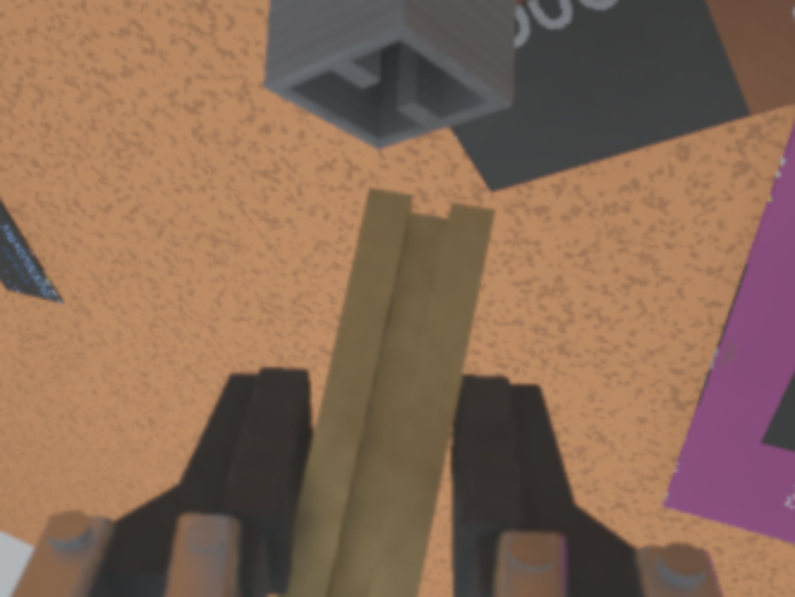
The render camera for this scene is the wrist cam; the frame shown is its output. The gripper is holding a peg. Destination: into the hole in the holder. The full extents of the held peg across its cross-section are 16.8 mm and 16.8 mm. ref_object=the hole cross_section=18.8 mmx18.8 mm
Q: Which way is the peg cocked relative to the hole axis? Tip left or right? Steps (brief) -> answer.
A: Tip at [430, 222]
50 mm back along its center line: [354, 577]
If it were straight, that would be at [414, 585]
The difference has a component of 59.8 px left
At about 7.56 px/mm, that's 59.8 / 7.56 = 7.9 mm
Its tail end leans asin(7.9 / 50) = 9° that way, so its tip points right
Answer: Right

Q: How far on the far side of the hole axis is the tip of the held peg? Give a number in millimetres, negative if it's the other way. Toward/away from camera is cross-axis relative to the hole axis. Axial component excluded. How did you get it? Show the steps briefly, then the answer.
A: Tip at [430, 222], hole at [388, 98]
Gap along the axis ≈ 13.0 mm
Pushed straight in, it lands at [433, 134]
Its miss has a component of 34.5 px away from the camera
Scale that way ≈ 3.43 px/mm
Offset = 34.5 / 3.43 = 10.1 mm
Answer: 10.1

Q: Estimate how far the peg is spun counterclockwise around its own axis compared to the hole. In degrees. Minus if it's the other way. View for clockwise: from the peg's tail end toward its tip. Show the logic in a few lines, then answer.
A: Across its tip, its midline runs from [371, 212] to [489, 233]
Matched to the hole, that would run from [384, 227] to [480, 216]
So it's rolled about 38° clockwise
Answer: -38

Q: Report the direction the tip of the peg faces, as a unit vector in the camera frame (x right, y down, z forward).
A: [0.21, -0.97, 0.14]

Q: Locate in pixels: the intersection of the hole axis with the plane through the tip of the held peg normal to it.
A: [383, 194]

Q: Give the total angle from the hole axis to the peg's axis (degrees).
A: 9°
